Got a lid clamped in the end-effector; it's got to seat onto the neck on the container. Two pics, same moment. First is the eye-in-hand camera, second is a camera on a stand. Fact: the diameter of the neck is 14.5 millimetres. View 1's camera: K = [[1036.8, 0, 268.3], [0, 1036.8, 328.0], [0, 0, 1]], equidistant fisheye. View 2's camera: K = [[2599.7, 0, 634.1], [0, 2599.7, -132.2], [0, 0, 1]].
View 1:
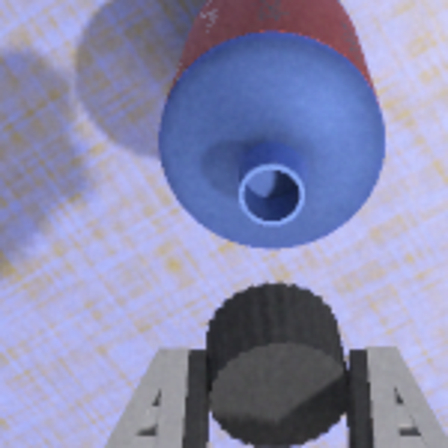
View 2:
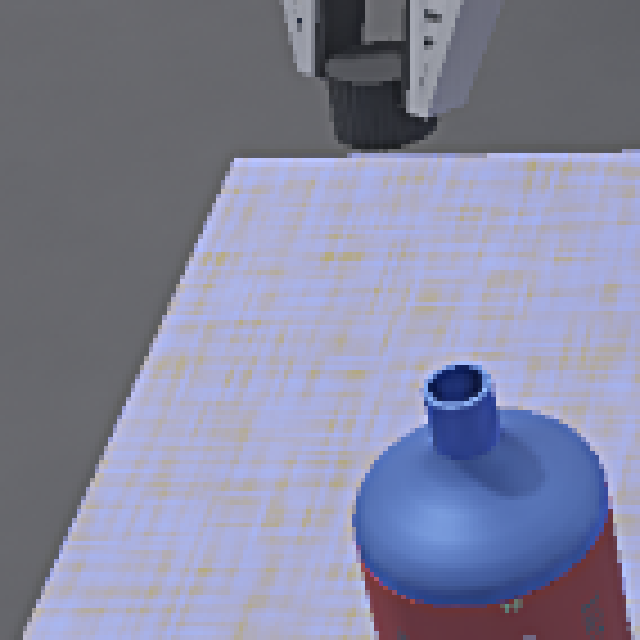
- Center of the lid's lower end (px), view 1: (272, 336)
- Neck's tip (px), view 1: (271, 195)
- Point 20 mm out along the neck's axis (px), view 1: (271, 234)
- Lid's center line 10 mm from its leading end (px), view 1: (277, 379)
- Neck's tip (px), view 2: (456, 384)
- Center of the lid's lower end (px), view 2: (386, 127)
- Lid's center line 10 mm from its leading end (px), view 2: (380, 80)
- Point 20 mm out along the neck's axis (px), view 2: (442, 308)
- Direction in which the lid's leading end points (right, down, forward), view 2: [0.09, 0.94, 0.34]
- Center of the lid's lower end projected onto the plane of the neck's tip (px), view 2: (440, 397)
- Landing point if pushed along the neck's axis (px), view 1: (273, 174)

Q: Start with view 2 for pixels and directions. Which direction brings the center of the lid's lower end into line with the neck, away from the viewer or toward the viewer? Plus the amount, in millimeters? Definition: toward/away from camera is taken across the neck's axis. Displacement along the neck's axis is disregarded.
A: 2.8 mm away

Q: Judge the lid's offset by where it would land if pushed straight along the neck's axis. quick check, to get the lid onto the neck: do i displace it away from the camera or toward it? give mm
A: away from the camera, 2.8 mm

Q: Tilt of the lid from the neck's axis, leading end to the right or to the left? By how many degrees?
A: 3° left

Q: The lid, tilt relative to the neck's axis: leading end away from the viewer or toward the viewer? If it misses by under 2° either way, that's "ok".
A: Toward

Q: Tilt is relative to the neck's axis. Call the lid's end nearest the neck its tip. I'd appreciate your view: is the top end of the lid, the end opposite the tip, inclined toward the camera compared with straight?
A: No

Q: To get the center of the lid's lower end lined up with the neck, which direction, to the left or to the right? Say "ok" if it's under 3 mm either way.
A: Right

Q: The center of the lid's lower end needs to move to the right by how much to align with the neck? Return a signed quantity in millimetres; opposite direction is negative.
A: 3.8
